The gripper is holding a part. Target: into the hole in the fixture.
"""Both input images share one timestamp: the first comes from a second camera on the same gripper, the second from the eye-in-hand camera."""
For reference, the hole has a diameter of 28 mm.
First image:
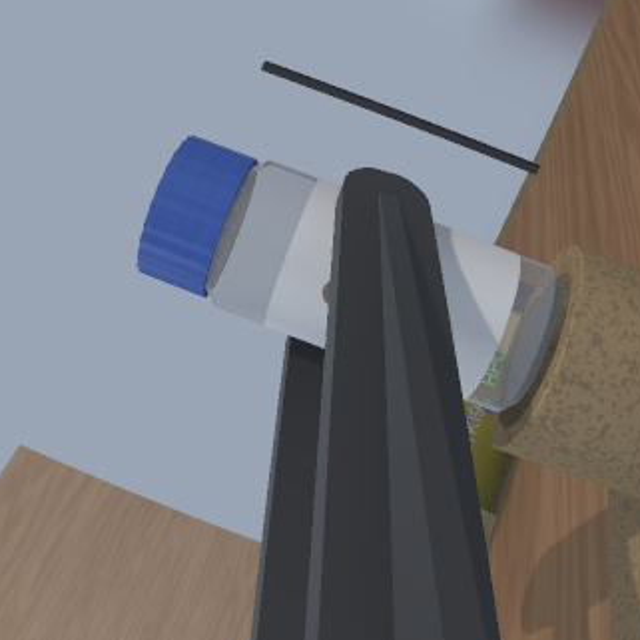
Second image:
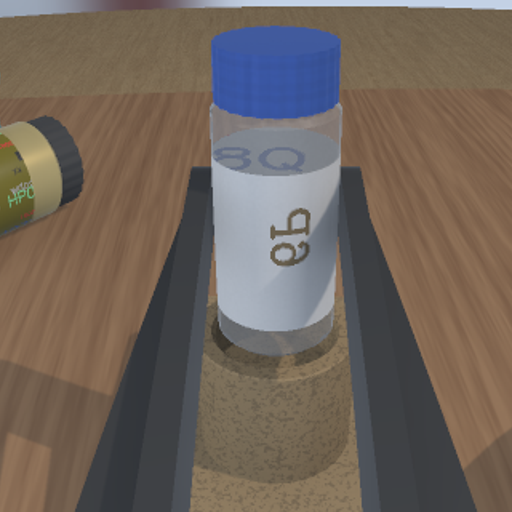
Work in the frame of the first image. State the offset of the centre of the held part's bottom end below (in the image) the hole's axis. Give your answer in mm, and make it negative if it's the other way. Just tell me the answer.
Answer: 0
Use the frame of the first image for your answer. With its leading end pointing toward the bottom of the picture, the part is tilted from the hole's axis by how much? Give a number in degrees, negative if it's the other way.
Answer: 0
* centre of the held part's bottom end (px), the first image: (533, 343)
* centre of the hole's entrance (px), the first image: (533, 345)
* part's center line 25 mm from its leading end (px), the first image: (398, 292)
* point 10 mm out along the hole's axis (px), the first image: (480, 325)
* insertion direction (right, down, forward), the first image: [0.93, 0.36, 0.01]
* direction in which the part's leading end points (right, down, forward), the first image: [0.93, 0.36, 0.01]
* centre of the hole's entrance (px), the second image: (275, 328)
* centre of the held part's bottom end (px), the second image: (275, 326)
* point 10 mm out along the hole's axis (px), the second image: (275, 292)
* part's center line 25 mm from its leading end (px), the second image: (275, 232)
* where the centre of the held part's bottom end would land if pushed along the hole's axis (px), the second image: (275, 326)
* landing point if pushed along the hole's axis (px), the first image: (534, 343)
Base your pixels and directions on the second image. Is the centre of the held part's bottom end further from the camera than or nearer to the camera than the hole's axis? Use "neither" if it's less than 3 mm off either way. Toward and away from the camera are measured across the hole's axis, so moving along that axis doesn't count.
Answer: neither
